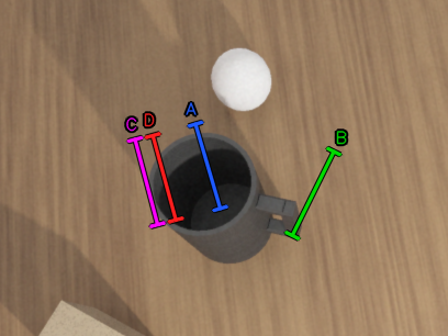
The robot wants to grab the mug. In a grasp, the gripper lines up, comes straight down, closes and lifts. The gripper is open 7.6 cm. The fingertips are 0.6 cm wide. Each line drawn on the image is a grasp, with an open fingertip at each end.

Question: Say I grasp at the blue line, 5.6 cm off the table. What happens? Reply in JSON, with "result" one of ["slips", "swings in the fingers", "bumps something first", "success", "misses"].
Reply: {"result": "success"}
